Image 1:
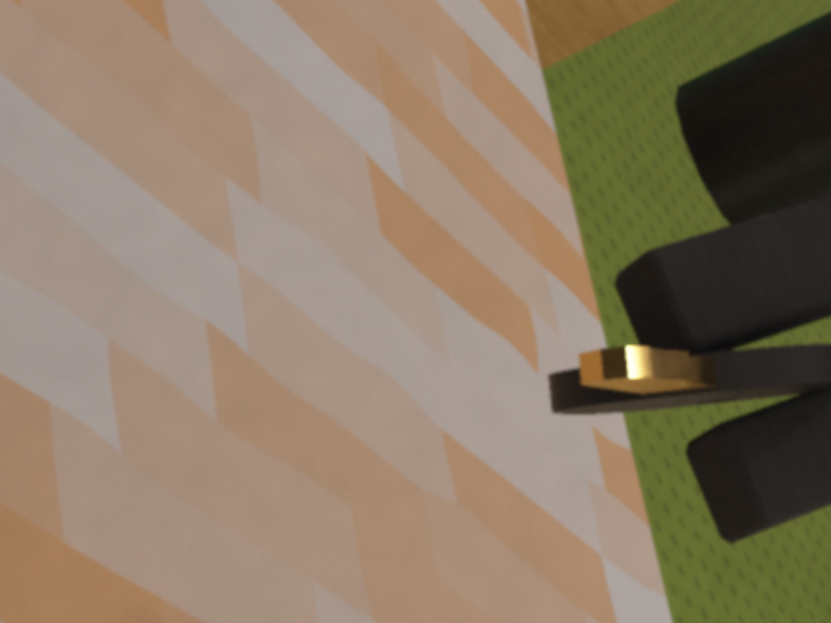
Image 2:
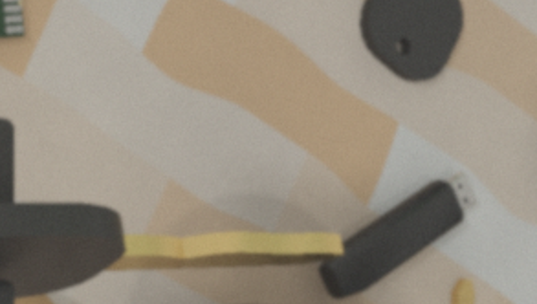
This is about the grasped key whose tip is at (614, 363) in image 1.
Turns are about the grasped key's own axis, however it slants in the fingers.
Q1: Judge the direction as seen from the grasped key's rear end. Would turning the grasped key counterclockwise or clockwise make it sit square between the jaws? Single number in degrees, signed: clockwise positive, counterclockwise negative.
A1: 18
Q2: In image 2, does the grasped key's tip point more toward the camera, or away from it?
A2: Away
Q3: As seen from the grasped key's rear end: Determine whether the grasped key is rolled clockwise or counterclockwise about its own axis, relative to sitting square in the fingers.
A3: Counterclockwise
